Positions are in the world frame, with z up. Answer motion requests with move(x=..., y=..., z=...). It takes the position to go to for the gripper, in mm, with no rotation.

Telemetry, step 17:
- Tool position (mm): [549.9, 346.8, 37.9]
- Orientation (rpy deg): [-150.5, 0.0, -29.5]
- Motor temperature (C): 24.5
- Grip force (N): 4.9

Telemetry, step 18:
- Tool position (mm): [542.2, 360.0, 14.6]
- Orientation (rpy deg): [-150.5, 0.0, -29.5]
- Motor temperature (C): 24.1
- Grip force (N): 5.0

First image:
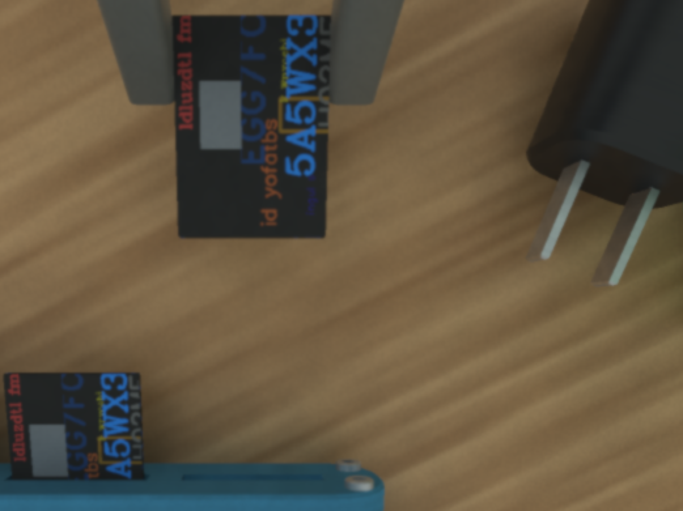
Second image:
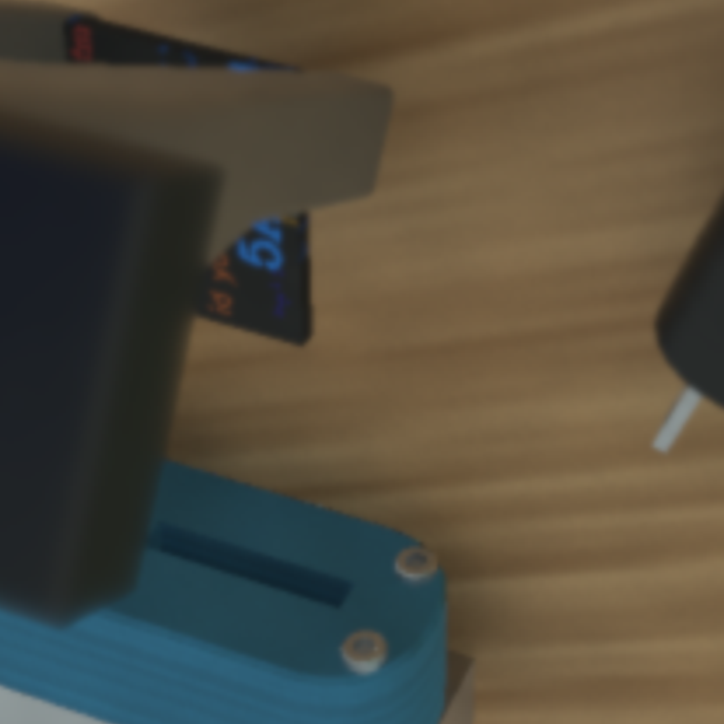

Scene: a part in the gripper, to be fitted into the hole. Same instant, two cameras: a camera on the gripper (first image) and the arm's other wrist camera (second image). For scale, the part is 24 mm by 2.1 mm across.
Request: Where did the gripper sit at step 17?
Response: [549.9, 346.8, 37.9]
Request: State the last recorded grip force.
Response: 5.0 N
